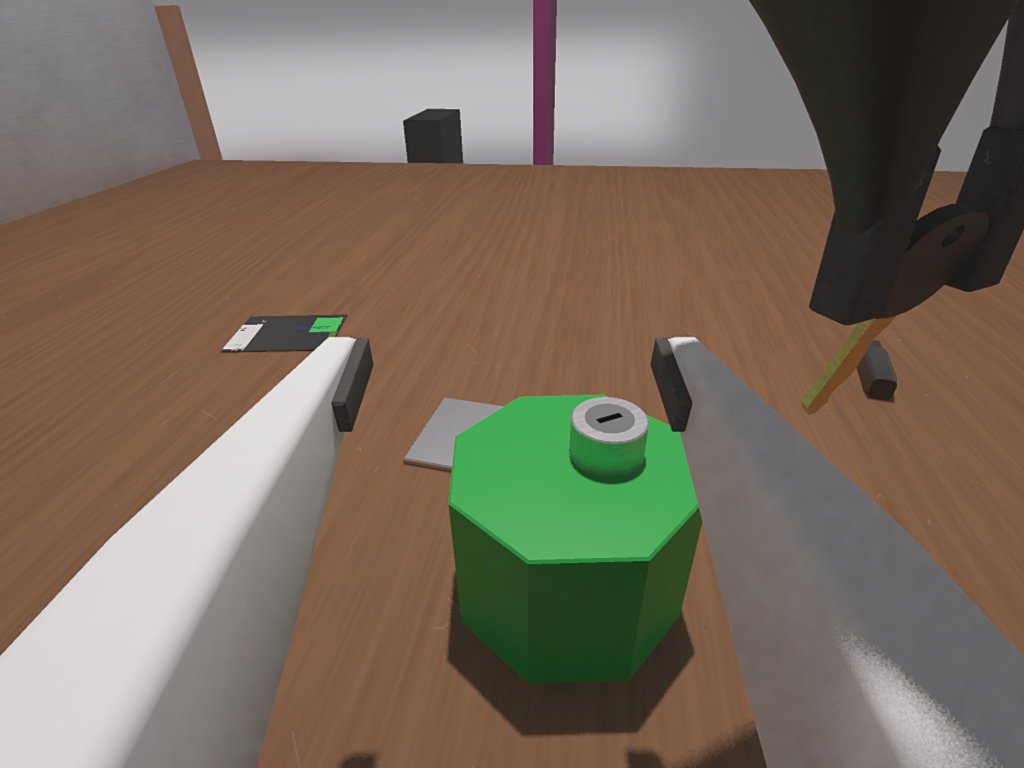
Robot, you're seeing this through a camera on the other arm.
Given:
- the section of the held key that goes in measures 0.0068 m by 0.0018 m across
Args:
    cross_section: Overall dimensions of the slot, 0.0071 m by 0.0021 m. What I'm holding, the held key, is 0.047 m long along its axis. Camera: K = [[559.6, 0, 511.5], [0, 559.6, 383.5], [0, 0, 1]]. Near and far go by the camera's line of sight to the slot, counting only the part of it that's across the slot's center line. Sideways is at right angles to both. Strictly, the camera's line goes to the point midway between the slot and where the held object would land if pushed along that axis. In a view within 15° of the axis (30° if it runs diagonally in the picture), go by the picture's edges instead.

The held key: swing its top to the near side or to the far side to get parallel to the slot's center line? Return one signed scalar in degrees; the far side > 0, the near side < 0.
9
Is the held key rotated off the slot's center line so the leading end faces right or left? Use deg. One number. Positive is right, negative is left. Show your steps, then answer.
Leading end at (808, 410)
30 mm back along its center line: (894, 297)
If it were straight, that would be at (853, 278)
The difference has a component of 40.5 px right
At about 6.37 px/mm, that's 40.5 / 6.37 = 6.4 mm
Its top leans asin(6.4 / 30) = 12° that way, so its leading end points left
So: -12
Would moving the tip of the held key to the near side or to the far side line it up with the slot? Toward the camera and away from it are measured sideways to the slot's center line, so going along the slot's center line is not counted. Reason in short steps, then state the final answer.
Leading end at (808, 410), slot at (609, 418)
Gap along the axis ≈ 15.2 mm
Pushed straight in, it lands at (790, 464)
Its miss has a component of 7.5 px to the near side
Scale that way ≈ 2.49 px/mm
Offset = 7.5 / 2.49 = 3.0 mm
So: far side
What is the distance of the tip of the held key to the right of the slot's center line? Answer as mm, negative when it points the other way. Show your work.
Leading end at (808, 410), slot at (609, 418)
Gap along the axis ≈ 15.2 mm
Pushed straight in, it lands at (790, 464)
Its miss has a component of 186.1 px right
Scale that way ≈ 4.36 px/mm
Offset = 186.1 / 4.36 = 42.7 mm
So: 42.7
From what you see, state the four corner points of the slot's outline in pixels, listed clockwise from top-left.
(595, 419), (619, 412), (623, 416), (599, 423)
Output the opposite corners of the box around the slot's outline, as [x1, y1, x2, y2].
[595, 412, 623, 423]
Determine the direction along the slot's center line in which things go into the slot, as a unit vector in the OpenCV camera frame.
[0.02, 0.84, 0.55]
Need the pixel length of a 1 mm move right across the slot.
3.9
